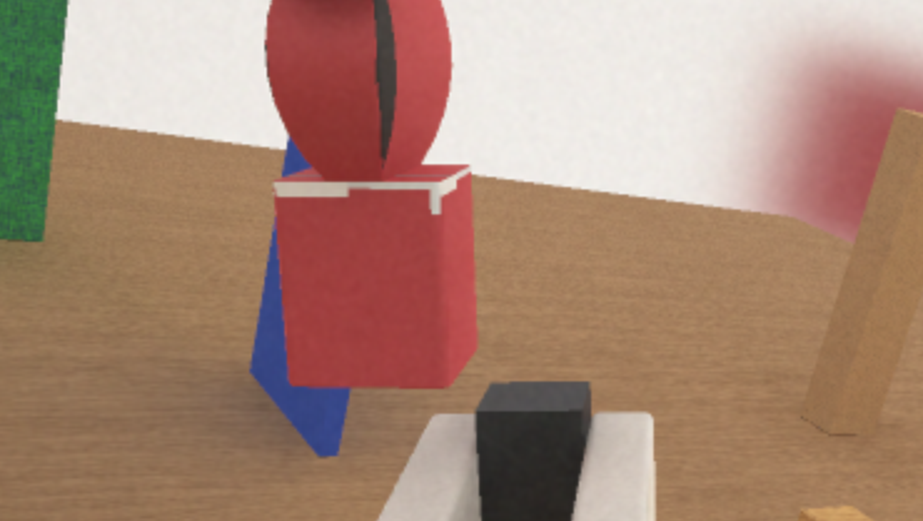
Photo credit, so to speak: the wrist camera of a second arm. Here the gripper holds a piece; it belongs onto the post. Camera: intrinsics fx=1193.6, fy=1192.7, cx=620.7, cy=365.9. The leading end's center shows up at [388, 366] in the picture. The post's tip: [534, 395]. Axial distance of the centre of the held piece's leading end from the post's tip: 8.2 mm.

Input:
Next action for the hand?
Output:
Shift the piece 19 mm to the right and 11 mm further from the camera. Then push it straight on.

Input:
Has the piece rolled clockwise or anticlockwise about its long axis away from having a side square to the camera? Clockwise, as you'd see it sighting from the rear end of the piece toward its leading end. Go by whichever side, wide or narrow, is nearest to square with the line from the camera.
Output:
Clockwise

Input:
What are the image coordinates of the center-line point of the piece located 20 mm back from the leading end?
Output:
[379, 211]

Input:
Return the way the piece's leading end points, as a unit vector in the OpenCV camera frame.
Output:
[0.01, 0.96, 0.27]

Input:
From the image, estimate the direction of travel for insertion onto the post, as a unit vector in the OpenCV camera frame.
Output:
[0.02, 0.97, 0.26]

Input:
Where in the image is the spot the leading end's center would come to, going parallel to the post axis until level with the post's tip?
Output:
[393, 427]

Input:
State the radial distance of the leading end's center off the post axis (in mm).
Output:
22
